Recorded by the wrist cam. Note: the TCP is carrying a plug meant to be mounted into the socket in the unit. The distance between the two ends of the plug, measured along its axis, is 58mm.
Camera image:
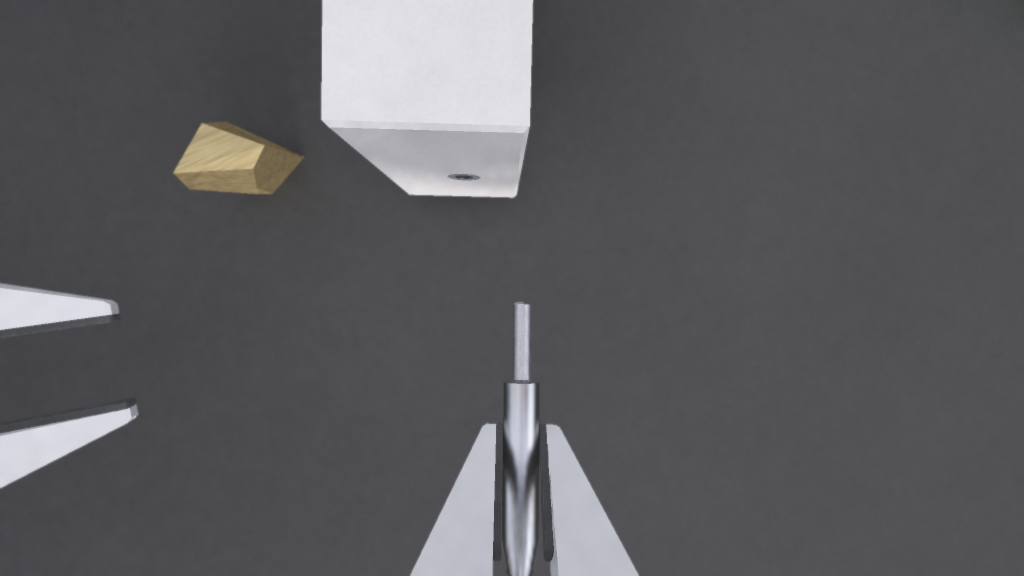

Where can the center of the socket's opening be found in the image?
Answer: [463, 177]

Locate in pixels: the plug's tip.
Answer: [522, 302]

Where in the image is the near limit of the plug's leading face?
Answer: [522, 301]

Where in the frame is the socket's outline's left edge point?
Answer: [454, 176]

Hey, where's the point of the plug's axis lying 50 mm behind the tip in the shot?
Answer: [520, 531]

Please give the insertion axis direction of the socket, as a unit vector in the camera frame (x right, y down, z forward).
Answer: [0.02, -1.00, -0.03]

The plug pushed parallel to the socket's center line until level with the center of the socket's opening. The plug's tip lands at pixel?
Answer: [525, 169]

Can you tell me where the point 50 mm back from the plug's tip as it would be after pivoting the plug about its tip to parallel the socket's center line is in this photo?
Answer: [517, 517]

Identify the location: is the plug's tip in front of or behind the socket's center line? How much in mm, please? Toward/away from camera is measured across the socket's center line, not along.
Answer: in front, 10.9 mm

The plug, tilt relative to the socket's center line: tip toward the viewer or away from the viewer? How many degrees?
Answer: away, 8°

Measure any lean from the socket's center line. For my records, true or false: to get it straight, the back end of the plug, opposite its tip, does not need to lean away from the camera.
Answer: False
